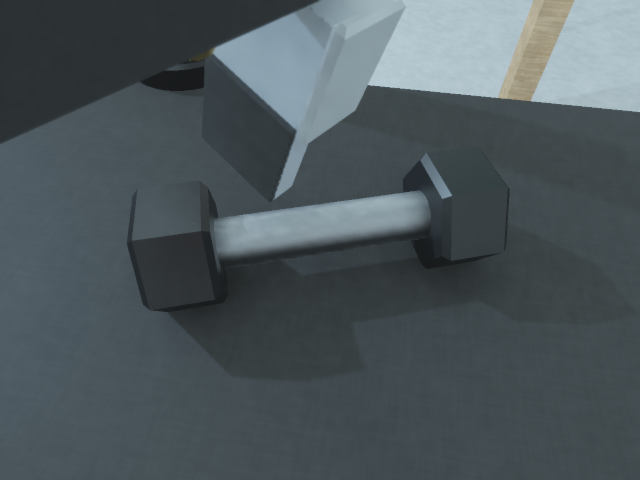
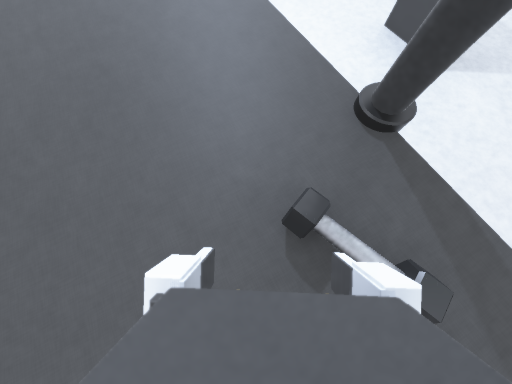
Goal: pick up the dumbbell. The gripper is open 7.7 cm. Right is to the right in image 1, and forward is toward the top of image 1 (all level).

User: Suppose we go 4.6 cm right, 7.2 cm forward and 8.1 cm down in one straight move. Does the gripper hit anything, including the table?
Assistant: Yes
